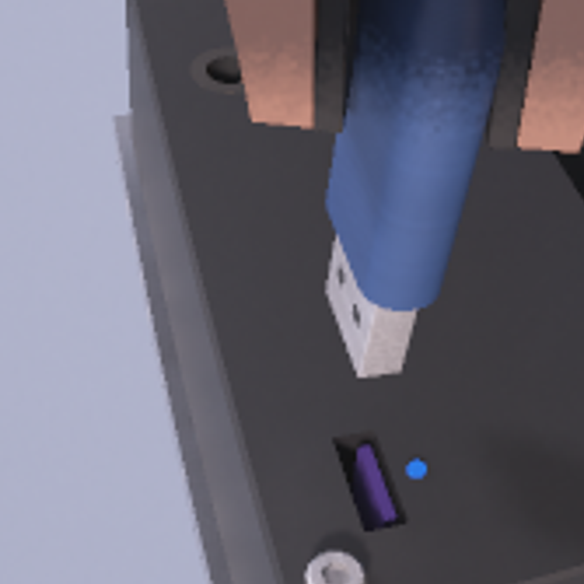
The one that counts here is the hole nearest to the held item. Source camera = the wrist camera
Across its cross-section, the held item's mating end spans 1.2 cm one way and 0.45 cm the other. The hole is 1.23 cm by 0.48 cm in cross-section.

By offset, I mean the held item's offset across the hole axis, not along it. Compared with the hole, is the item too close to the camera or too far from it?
Too far

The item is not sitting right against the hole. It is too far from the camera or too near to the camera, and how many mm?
Too far from the camera, by 8.6 mm.

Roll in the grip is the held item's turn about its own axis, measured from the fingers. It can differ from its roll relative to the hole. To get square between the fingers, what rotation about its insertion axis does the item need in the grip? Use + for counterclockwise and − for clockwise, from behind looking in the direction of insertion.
-23°

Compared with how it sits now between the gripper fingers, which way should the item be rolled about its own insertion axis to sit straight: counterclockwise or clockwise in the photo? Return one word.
clockwise

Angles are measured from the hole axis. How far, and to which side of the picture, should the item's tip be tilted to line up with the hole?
3° to the right

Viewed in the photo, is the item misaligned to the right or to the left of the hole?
Left

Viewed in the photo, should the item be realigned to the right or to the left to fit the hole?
Right

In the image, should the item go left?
No
